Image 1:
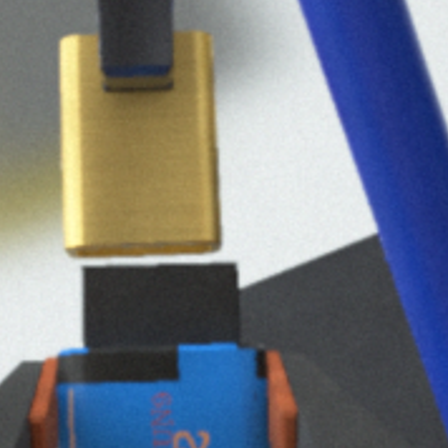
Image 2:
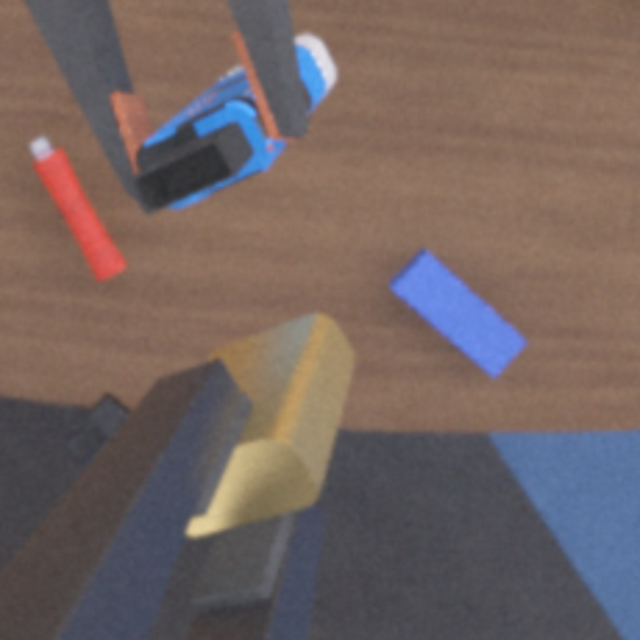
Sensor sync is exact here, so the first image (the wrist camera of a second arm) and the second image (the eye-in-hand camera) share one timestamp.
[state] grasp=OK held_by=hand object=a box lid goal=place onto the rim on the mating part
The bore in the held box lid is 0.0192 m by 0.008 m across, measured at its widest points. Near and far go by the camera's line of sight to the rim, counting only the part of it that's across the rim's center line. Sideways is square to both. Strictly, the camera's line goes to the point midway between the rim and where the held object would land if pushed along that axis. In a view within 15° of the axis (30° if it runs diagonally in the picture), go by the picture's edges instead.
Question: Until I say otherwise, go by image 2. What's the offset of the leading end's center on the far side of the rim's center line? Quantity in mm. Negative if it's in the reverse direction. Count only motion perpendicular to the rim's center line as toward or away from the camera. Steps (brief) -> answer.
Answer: Image 2: leading end at (280, 360), rim at (181, 177)
Image 1: leading end at (143, 251), rim at (159, 267)
Let g be the gap along the axis, d the offset away from image 2's camera, and s the offset to the right in image 2
s ≈ 27.7 mm
In image 2 it looks 9.6 mm out along the axis: 0.48 g + 0.86 d - 0.18 s = 9.6
In image 1 it looks 2.3 mm out along the axis: 0.99 g - 0.06 d - 0.11 s = 2.3
Solving: g = 6.2 mm, d = 13.5 mm
=> 13.5
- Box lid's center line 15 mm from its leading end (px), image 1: (140, 150)
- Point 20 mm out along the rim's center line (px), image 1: (155, 99)
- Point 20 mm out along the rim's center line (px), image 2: (131, 229)
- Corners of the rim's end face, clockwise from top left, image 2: (125, 180), (219, 136), (240, 174), (146, 216)
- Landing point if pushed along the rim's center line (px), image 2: (290, 340)
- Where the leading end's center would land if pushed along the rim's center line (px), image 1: (144, 294)
